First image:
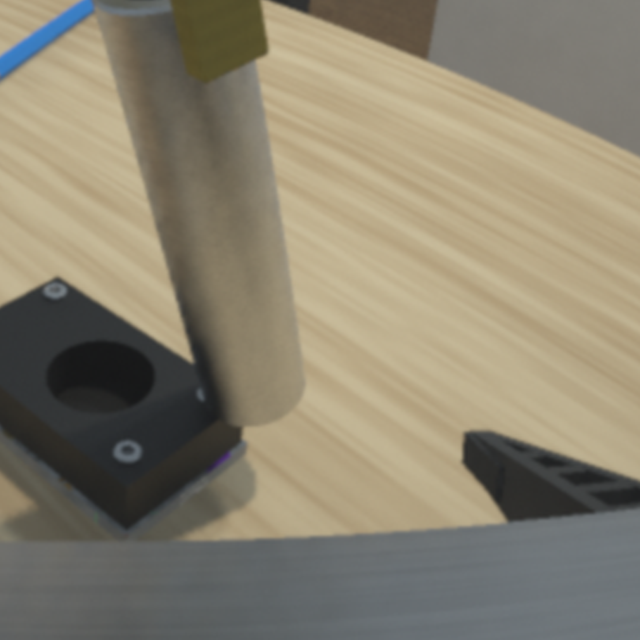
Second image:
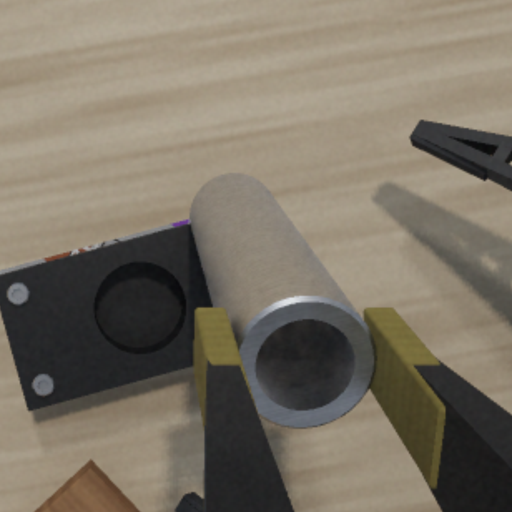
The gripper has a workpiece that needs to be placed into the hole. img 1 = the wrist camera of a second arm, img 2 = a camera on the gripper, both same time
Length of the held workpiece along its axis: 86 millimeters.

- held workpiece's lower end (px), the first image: (253, 385)
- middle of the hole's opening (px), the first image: (100, 375)
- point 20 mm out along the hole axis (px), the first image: (99, 297)
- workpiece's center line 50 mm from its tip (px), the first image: (210, 183)
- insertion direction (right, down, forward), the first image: [-0.04, 0.80, 0.61]
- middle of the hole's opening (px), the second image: (140, 308)
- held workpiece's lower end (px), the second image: (232, 215)
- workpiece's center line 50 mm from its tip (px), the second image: (265, 283)
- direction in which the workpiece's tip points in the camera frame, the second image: [0.00, -0.30, 0.96]
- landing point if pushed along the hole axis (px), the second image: (229, 215)
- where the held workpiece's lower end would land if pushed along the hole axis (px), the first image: (251, 403)
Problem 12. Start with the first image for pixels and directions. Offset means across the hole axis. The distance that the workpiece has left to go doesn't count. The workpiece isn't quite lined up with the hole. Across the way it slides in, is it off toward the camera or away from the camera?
toward
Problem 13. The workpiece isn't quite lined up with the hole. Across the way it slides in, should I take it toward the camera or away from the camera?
away
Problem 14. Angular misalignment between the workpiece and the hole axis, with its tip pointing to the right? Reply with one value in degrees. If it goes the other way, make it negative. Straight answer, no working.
13.7
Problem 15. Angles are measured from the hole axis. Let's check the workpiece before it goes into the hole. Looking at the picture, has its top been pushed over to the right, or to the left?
Left
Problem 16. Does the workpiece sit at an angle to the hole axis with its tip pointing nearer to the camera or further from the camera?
further
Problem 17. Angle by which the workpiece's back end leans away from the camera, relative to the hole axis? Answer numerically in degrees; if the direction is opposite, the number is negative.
-7.2
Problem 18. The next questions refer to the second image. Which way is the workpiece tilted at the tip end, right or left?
Right
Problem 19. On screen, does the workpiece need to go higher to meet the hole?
No
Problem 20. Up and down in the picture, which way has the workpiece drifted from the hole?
Up
